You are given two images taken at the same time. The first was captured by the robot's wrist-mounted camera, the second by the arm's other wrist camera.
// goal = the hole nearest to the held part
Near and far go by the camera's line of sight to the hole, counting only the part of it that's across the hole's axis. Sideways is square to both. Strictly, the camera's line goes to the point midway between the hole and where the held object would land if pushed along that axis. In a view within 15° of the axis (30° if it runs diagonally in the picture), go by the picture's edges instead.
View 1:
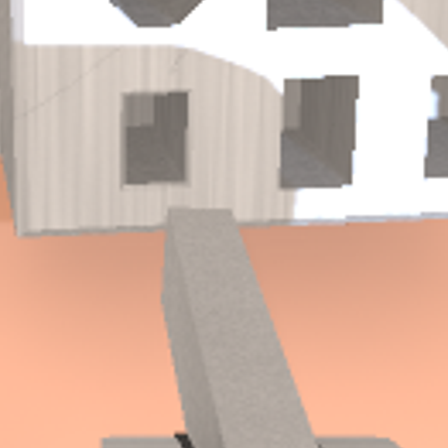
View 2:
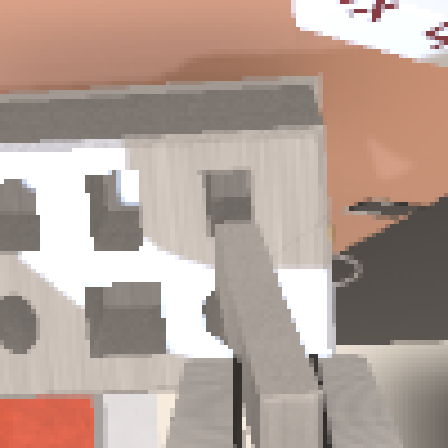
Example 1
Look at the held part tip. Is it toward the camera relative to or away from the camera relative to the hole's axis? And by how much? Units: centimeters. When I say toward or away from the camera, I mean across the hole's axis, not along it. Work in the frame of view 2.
toward, 0.23 cm
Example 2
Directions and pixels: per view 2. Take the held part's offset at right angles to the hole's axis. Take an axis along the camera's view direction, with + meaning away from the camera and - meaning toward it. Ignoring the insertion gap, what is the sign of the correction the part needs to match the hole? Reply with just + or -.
+
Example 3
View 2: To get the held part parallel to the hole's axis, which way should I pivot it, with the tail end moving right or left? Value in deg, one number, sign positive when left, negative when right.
+5
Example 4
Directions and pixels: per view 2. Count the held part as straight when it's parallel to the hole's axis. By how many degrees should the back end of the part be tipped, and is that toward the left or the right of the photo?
5°, toward the left.
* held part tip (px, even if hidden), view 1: x=195, y=253
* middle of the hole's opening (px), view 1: x=156, y=140
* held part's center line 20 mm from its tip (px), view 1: x=212, y=319
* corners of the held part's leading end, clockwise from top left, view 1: x=171, y=210, x=224, y=211, x=217, y=295, x=166, y=294
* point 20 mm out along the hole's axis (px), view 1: x=179, y=182
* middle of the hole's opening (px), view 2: x=228, y=205
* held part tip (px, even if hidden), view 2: x=236, y=254
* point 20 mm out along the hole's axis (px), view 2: x=227, y=232
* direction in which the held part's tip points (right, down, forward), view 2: [-0.18, -0.15, 0.97]
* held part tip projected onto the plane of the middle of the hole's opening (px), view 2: x=236, y=195
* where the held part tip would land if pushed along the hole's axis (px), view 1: x=144, y=154
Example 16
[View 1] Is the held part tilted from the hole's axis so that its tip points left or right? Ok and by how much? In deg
right, 4 degrees
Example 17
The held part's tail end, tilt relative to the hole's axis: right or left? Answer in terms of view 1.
left
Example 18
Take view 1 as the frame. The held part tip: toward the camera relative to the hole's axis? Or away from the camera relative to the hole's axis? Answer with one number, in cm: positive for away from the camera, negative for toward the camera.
+0.11
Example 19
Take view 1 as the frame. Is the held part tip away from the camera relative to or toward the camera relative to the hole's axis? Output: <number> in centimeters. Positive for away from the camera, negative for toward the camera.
+0.11
